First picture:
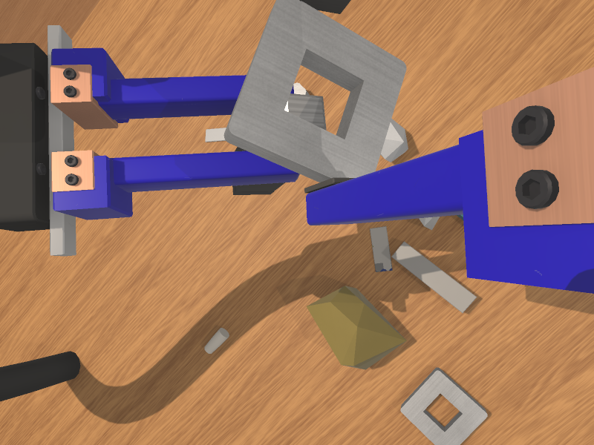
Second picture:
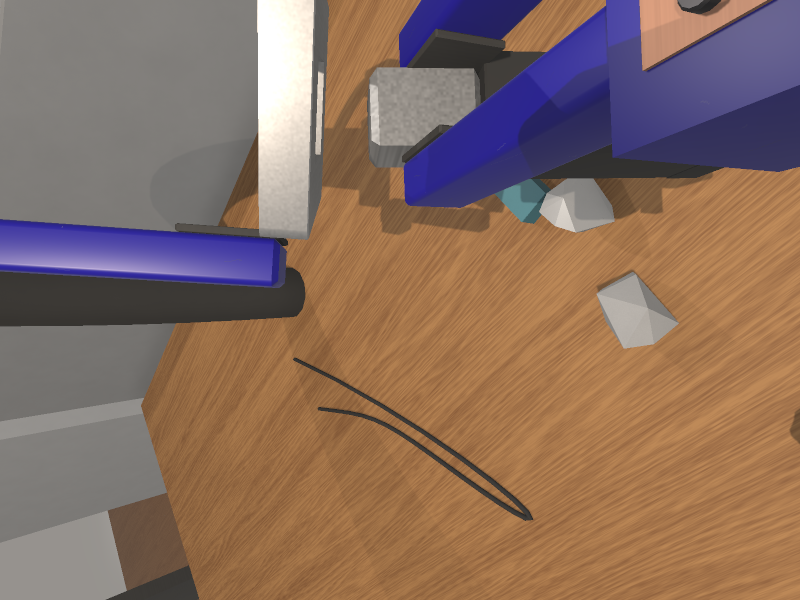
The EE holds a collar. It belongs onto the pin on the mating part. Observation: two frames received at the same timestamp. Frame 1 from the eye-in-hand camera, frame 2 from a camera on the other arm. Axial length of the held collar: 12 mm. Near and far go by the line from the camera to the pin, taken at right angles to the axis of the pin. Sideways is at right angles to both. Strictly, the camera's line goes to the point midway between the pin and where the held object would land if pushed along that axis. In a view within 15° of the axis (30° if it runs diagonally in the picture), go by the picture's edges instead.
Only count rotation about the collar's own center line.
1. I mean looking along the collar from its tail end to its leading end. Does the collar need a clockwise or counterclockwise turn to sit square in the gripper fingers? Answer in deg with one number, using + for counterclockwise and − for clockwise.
22

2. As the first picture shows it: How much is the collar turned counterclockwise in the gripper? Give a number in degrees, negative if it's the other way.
-22

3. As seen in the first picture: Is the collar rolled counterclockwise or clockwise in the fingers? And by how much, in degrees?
Clockwise, 22 degrees
